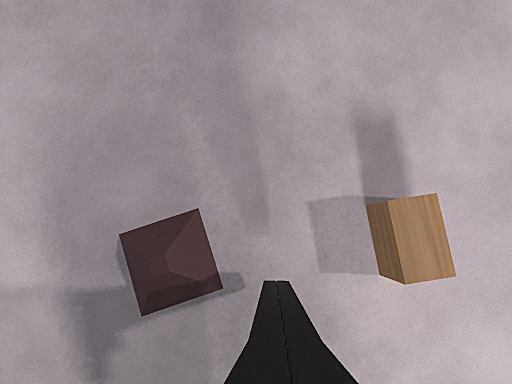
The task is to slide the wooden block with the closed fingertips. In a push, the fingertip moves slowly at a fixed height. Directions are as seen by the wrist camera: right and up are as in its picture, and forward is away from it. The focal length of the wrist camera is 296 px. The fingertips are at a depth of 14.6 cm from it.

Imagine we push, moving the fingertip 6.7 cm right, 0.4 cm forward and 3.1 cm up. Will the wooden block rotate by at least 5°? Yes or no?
Yes
